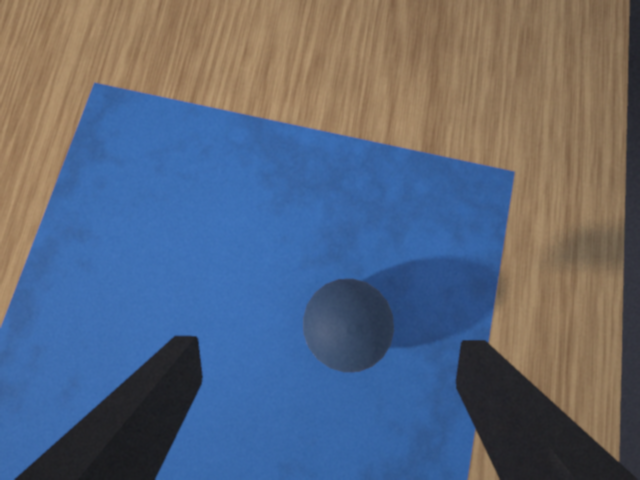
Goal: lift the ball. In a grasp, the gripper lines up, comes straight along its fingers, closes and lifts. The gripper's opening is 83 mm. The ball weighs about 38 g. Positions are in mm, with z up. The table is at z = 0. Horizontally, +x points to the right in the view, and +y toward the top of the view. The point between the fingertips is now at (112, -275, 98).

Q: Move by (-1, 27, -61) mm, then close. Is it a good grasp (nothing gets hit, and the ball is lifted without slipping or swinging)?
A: No.

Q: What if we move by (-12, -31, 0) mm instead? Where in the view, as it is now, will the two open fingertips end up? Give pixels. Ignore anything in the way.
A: (157, 461) and (426, 468)

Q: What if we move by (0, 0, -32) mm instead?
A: (230, 342) and (427, 345)
